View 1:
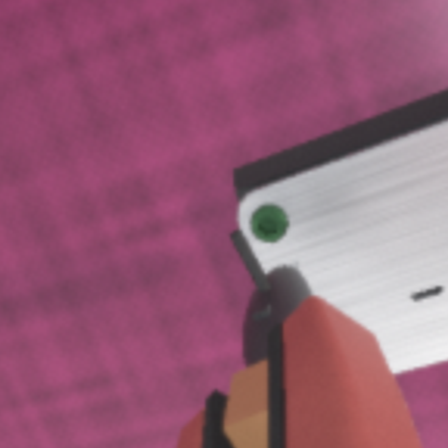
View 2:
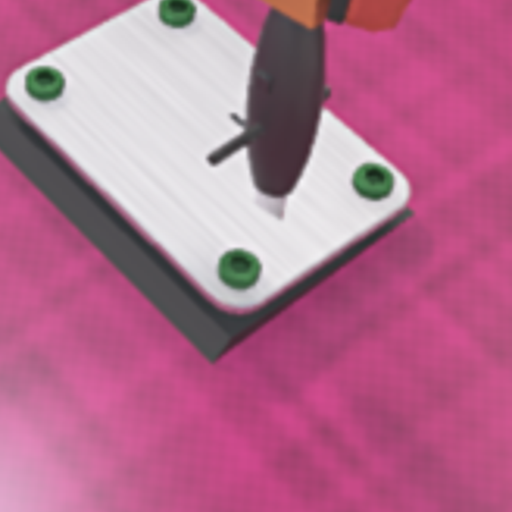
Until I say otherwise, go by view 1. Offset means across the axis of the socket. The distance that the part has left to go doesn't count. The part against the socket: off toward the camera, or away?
toward the camera
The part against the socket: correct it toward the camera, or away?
away
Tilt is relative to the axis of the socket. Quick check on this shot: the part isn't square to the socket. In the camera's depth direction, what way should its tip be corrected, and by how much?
Toward the camera, 3.3°
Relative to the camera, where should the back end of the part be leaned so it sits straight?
Away from the camera
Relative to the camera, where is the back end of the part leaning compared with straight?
Toward the camera
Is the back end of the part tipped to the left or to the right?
right
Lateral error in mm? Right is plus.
-23 mm
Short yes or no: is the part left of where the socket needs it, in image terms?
Yes
